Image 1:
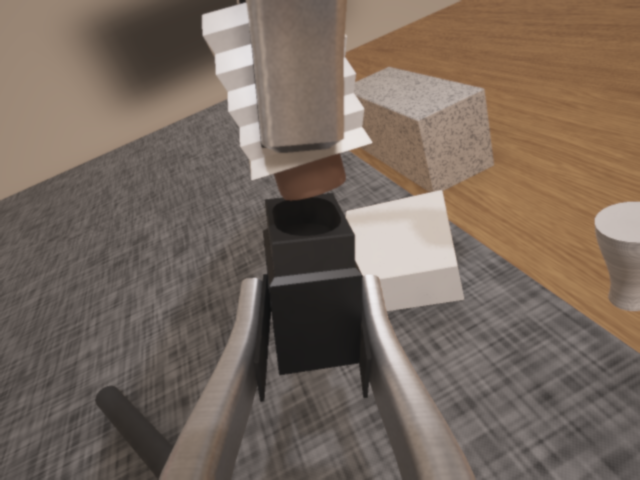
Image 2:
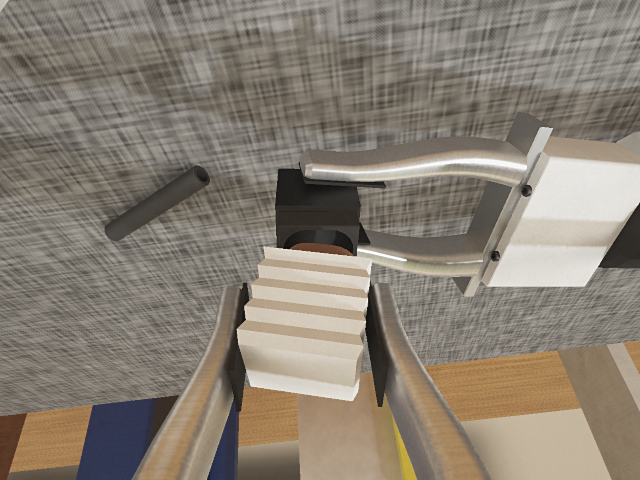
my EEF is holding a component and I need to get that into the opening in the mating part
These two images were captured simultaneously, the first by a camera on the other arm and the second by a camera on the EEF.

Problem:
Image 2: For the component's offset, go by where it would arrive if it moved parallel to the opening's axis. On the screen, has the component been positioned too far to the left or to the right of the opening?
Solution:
It has been positioned too far to the right.
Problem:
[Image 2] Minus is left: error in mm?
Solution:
1 mm
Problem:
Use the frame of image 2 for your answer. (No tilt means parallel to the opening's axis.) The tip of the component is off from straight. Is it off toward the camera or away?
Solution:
toward
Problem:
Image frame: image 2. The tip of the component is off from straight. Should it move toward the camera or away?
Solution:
away
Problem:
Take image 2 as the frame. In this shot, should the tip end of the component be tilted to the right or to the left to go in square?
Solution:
It should be tilted to the left.
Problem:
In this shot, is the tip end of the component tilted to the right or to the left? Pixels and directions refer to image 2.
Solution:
It's tilted to the right.
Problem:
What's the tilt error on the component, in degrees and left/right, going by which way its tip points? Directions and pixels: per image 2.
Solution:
12° right
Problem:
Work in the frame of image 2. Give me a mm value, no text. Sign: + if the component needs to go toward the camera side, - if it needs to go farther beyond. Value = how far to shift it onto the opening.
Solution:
-2
